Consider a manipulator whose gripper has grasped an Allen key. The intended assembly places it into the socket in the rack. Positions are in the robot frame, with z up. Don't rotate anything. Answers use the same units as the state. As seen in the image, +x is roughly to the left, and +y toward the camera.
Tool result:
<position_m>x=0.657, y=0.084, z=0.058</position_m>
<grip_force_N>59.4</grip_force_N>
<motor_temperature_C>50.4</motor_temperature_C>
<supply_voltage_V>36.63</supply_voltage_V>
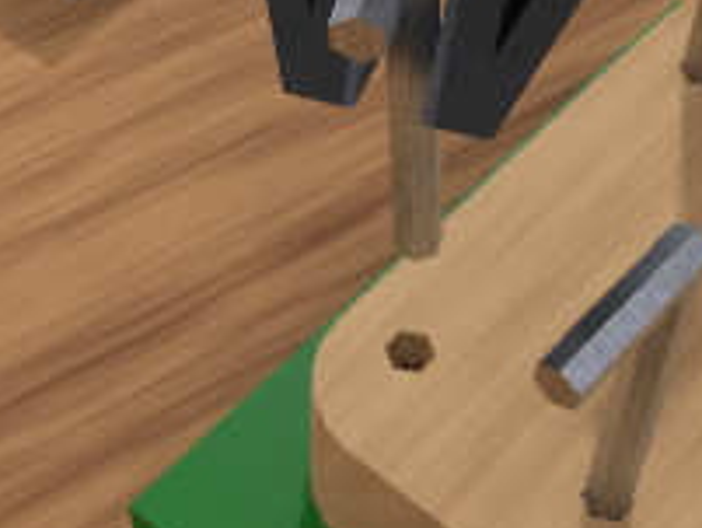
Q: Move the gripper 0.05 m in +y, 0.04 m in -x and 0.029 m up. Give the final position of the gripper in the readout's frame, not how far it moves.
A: x=0.617, y=0.134, z=0.087
